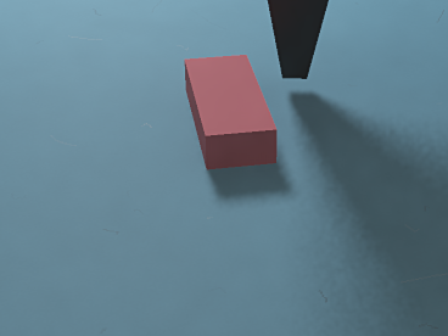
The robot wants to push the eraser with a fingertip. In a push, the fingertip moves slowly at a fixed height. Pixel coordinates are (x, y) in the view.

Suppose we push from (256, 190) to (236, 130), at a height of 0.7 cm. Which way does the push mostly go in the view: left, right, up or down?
up

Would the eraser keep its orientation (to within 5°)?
Yes.
